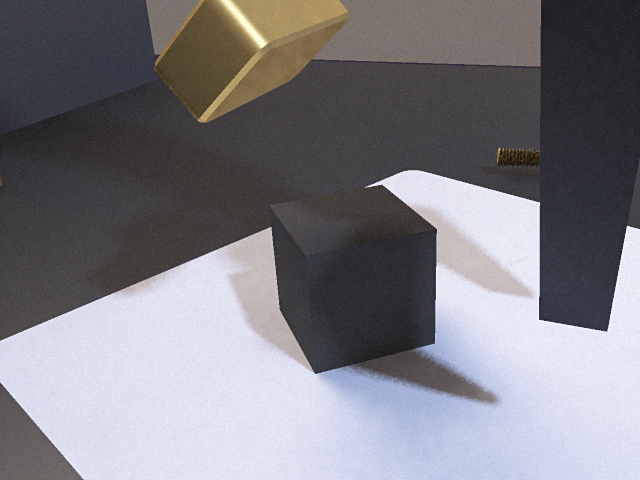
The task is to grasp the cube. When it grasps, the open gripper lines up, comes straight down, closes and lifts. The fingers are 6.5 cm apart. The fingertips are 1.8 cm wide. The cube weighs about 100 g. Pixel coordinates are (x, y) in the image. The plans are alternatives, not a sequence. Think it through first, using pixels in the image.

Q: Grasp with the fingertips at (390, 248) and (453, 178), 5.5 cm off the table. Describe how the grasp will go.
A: Way in: clear.
Between the pads: nothing. They close 0.7 cm short of it.
Answer: The fingers miss it, and close on air.

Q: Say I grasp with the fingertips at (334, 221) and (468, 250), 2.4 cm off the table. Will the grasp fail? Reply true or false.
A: Way in: clear.
The fingers overlap it by 2.5 cm from their tips.
They meet a corner or a slope.
That's too steep for friction to hold.
Answer: true

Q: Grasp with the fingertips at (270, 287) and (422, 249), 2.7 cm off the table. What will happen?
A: Way in: clear.
The fingers overlap it by 2.2 cm from their tips.
Width at the pads: 4.9 cm
Once gripped, the pads press on it head-on.
Weight: about 100 g
Center of mass: (350, 273), 0.1 cm horizontally from the middle of where it's gripped
The pads can hold that.
Answer: It's held firmly, and lifts cleanly.
